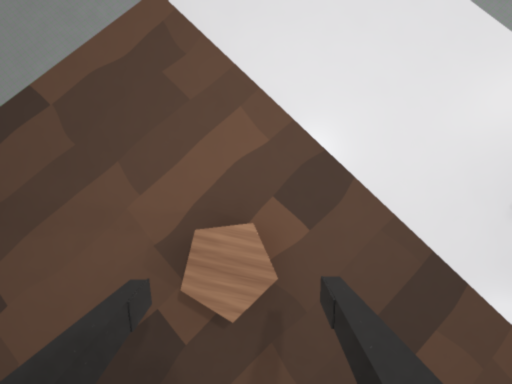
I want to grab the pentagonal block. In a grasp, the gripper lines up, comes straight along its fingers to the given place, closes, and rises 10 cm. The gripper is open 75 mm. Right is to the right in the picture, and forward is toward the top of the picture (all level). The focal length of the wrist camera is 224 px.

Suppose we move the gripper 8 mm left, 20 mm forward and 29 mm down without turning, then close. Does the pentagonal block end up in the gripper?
No

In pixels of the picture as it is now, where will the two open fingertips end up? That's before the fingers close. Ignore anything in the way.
(162, 241) and (290, 239)

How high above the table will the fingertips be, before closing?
33 mm
